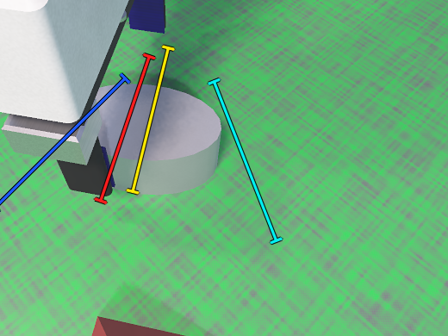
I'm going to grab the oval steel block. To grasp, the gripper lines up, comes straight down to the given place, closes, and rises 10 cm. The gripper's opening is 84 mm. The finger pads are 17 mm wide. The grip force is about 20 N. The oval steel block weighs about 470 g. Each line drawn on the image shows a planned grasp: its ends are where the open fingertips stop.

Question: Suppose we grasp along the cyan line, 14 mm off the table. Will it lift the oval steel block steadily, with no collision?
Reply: No.
